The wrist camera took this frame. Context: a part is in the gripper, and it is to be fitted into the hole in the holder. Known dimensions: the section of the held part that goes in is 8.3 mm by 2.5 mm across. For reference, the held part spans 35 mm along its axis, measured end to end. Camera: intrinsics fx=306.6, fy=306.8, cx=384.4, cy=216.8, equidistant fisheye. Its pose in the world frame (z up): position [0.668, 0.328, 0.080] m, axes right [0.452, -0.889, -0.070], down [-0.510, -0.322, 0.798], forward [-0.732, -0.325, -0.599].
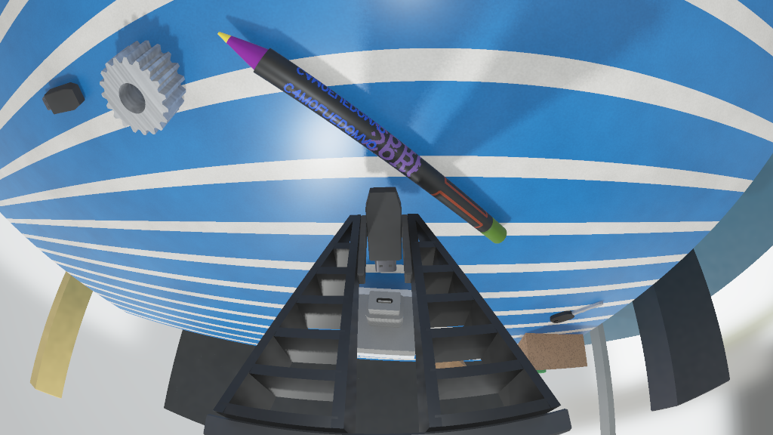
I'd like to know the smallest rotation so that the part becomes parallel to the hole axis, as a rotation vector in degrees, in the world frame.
[10, -18, -2]
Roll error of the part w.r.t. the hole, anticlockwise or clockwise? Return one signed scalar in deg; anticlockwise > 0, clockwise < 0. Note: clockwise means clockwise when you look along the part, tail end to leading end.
5
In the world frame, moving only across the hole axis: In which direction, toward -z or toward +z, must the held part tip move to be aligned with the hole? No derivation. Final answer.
-z
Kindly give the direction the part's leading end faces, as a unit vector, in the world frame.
[-0.80, -0.47, 0.36]
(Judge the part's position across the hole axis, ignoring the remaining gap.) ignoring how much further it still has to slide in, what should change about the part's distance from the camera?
make it farther
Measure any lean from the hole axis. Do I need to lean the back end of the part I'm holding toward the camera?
Yes.
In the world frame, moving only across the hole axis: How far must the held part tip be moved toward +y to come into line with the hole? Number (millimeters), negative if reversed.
1.7
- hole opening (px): [384, 300]
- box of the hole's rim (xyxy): [376, 297, 392, 303]
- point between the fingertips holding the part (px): [384, 219]
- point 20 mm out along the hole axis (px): [383, 284]
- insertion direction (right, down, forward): [0.03, 0.60, 0.80]
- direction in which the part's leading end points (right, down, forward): [0.03, 0.85, 0.53]
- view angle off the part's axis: 48 degrees
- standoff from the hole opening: 38.6 mm
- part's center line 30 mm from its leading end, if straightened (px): [383, 226]
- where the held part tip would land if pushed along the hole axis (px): [388, 304]
